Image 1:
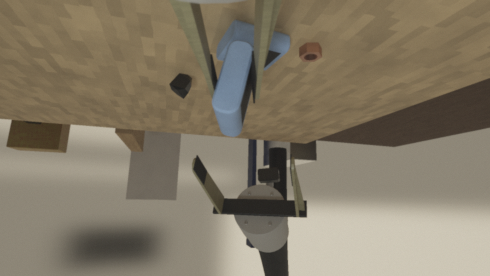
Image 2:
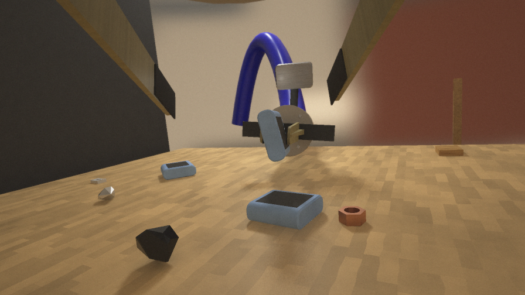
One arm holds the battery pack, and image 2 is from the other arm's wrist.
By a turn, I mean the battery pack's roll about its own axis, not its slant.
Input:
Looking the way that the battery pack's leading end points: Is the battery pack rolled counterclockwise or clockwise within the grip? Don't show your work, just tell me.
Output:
Clockwise
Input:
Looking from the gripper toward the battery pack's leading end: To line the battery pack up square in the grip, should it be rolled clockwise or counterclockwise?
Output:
Counterclockwise
